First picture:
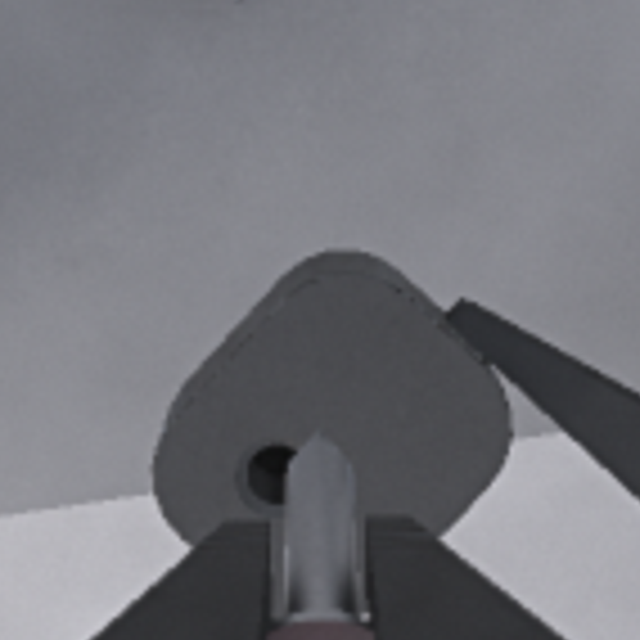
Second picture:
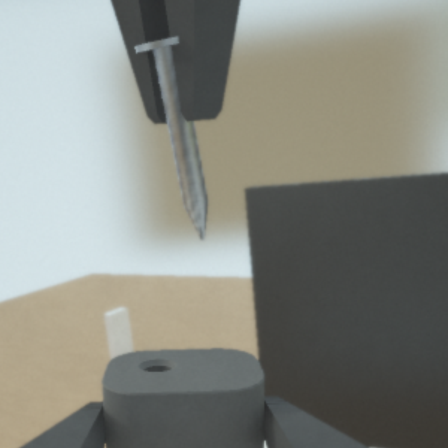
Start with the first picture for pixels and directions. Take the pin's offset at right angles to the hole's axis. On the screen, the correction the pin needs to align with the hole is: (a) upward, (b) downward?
(b) downward
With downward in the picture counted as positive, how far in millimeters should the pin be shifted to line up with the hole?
+9 mm
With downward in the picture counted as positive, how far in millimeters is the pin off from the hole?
-9 mm
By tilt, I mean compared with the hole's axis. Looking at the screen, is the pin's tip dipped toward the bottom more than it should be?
No
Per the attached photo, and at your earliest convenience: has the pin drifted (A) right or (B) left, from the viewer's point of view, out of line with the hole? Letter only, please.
A
